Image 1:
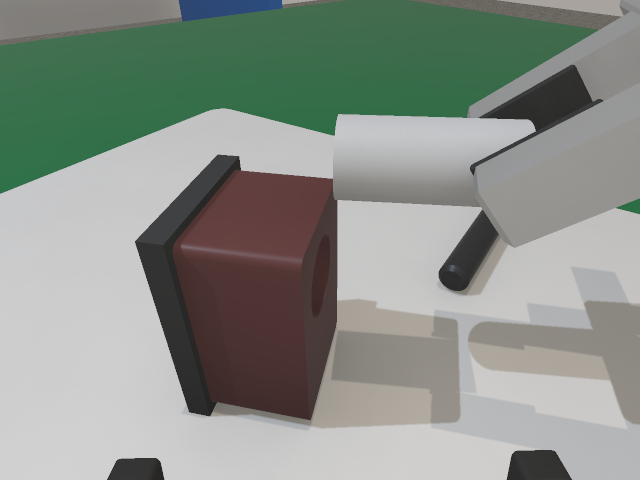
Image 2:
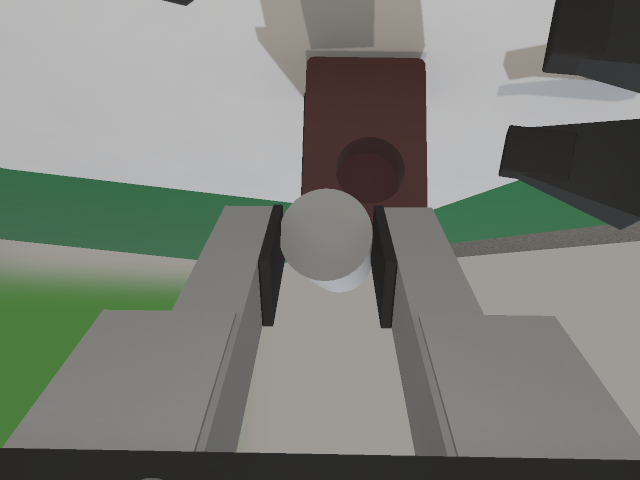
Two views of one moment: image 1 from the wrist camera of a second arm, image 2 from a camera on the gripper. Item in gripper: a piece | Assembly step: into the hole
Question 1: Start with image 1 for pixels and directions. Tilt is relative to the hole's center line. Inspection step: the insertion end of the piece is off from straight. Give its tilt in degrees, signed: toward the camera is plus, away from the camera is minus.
4.6°

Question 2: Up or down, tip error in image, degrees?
Down 2.9°

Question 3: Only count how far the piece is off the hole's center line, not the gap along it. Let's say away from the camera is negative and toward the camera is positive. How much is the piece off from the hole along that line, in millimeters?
+9.4 mm

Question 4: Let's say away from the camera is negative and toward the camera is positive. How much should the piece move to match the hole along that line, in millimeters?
-9.4 mm

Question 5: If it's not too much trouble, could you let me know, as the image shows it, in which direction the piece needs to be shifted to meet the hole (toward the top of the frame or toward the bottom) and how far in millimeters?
Toward the bottom of the frame, 33.7 mm

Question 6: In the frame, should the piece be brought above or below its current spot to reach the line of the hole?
Below

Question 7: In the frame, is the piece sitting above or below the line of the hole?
Above
